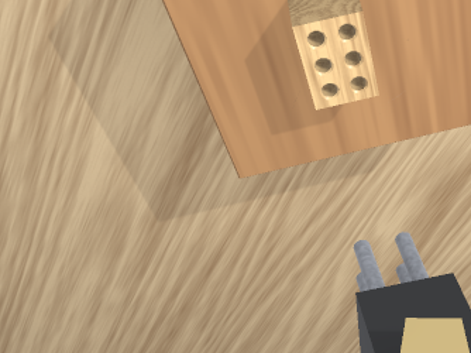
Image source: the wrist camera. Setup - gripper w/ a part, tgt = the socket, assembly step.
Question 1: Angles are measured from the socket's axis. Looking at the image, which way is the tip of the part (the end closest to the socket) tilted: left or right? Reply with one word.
left
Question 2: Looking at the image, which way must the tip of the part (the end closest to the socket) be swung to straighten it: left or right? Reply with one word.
right
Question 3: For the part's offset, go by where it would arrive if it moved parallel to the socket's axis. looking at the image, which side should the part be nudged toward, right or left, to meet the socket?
right
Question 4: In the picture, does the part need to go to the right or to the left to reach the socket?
It needs to go to the right.
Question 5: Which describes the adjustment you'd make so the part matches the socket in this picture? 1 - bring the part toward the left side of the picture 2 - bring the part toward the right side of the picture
2
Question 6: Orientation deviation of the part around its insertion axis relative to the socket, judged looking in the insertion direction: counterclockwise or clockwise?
clockwise
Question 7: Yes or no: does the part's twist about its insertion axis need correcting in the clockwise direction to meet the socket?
No
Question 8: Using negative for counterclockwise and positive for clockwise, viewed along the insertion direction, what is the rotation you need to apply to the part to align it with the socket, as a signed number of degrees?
-8°
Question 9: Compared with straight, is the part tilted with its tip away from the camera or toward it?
It's tilted with its tip away from the camera.
